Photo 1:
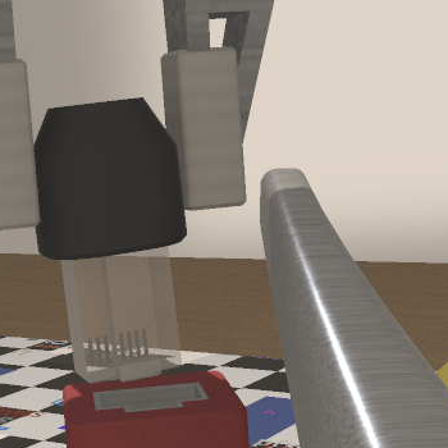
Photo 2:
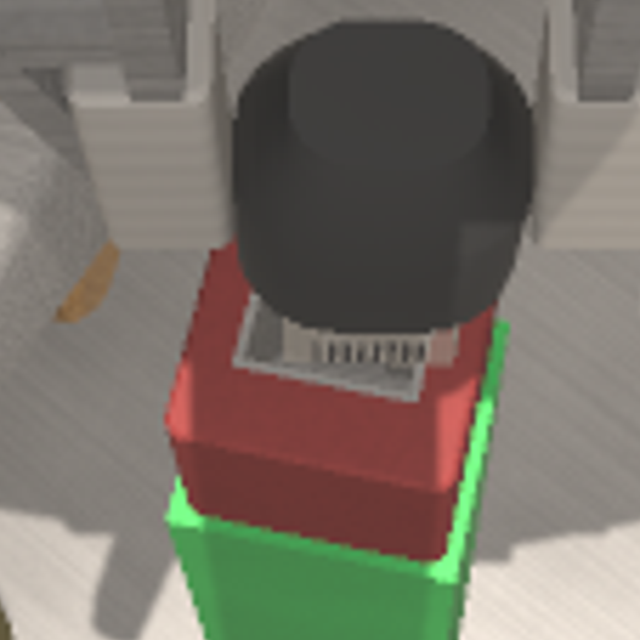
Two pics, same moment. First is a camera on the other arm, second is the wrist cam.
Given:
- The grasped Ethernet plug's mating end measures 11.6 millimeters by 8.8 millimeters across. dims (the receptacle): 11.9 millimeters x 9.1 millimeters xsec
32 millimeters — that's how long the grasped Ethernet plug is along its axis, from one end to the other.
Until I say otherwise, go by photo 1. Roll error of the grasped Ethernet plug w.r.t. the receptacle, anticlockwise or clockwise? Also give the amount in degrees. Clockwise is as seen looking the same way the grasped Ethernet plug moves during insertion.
Anticlockwise, 12.3°
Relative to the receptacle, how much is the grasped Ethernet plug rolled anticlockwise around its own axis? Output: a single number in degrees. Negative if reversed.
12.3
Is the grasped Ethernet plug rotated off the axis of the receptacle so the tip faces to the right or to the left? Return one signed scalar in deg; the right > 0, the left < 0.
2.4
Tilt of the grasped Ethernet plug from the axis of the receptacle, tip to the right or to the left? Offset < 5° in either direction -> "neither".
neither
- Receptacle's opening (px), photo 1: x=149, y=395
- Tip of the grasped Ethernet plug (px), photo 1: x=128, y=370
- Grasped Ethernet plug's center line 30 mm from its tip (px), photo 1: x=97, y=121
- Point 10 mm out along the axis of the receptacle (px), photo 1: x=142, y=314
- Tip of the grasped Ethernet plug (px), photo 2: x=368, y=320
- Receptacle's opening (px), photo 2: x=337, y=331
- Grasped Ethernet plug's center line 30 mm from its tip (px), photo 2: x=387, y=111
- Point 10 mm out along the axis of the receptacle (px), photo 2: x=334, y=271
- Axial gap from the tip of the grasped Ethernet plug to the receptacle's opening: 3 mm
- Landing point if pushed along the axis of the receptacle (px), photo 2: x=368, y=339
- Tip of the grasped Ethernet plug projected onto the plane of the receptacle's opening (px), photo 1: x=130, y=397
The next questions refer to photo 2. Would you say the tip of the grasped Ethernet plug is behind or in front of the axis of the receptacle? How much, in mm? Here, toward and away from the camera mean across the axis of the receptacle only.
In front, 1 mm
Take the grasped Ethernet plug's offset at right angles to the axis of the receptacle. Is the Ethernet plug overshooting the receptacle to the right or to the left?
right
